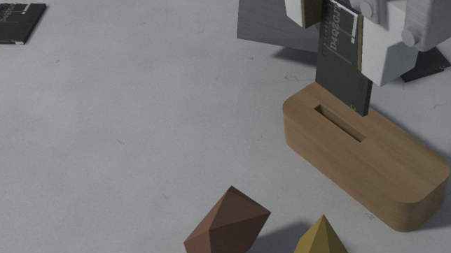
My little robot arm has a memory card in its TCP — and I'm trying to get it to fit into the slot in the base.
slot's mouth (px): (339, 122)
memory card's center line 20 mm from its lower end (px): (346, 44)
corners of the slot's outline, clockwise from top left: (313, 108), (320, 104), (366, 137), (359, 142)
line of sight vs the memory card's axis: 56°
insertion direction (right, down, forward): [0.01, 0.69, 0.72]
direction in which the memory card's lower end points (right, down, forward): [-0.08, 0.80, 0.60]
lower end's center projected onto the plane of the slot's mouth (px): (340, 165)
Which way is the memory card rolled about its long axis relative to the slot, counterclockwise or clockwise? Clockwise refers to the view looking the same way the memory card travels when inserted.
clockwise
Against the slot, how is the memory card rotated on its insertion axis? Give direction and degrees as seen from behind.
Clockwise 5°
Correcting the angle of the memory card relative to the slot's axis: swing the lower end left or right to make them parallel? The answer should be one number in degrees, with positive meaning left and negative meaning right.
-6
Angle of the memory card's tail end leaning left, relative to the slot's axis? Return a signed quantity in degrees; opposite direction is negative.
-6
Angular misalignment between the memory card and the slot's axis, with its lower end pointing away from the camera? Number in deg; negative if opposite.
-9
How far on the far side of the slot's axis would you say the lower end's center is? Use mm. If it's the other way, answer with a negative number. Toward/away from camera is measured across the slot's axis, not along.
-21.4
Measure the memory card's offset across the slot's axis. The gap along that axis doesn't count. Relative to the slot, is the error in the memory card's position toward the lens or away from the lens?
Toward the lens
